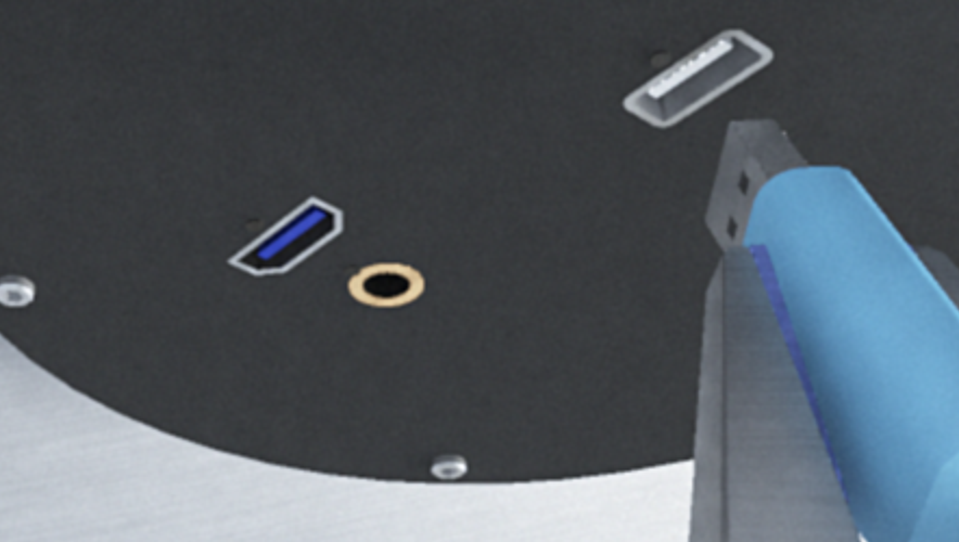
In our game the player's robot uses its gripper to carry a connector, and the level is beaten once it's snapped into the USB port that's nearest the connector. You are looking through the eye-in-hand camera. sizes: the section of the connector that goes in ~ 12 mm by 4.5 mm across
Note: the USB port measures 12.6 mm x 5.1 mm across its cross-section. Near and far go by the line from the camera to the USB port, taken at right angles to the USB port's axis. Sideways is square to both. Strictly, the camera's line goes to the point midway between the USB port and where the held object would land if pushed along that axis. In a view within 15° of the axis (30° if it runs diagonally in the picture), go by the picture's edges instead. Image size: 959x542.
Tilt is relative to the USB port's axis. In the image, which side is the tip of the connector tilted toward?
Left

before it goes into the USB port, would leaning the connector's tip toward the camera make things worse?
no

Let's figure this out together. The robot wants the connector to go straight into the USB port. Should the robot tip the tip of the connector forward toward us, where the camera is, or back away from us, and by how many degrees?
Forward toward us, 13 degrees.

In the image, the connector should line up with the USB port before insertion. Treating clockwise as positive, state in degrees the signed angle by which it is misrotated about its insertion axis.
-35°

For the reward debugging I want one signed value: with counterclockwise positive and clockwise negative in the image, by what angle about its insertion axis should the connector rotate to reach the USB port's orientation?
-35°

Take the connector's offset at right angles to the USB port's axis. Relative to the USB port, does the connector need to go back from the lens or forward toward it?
Forward toward the lens, 3.5 mm.

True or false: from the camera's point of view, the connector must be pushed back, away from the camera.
False

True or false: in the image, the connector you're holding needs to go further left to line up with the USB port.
True

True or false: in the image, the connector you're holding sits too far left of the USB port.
False

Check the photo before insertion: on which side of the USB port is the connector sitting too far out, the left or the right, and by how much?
The right, 2.0 mm
